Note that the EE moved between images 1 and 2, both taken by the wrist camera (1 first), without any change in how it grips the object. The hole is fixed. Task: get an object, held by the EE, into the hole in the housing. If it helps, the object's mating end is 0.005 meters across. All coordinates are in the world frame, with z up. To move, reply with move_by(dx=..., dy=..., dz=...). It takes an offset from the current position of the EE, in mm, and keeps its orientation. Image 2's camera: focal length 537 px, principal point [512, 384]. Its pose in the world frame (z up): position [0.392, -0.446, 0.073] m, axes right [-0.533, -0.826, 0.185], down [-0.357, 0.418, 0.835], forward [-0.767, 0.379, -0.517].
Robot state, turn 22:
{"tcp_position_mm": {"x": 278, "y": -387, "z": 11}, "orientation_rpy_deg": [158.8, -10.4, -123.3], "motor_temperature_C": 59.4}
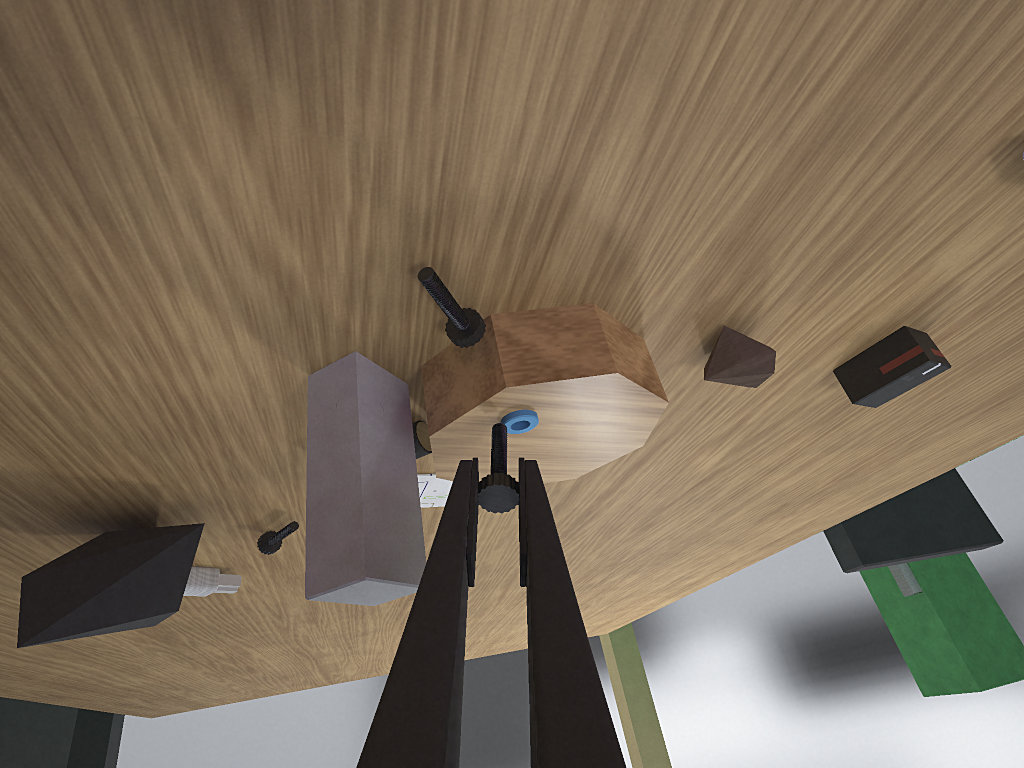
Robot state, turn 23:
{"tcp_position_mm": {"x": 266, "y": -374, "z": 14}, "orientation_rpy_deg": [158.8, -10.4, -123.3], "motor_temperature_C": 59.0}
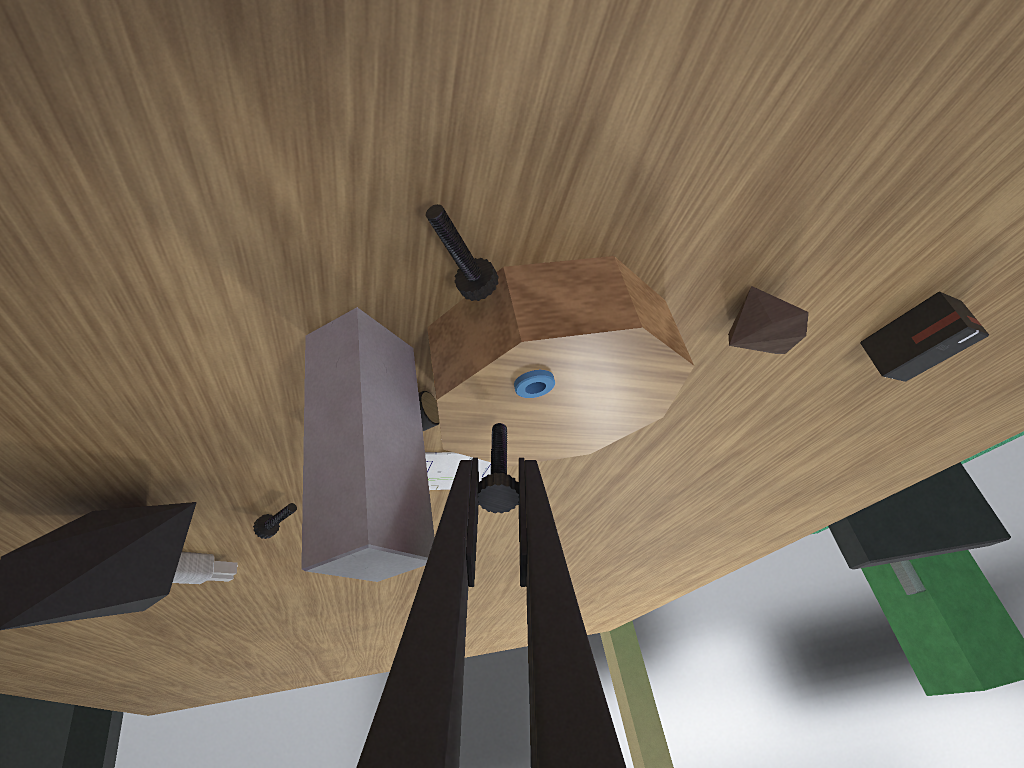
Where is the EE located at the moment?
{"x": 266, "y": -374, "z": 14}
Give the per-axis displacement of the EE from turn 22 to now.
{"x": -12, "y": 13, "z": 3}
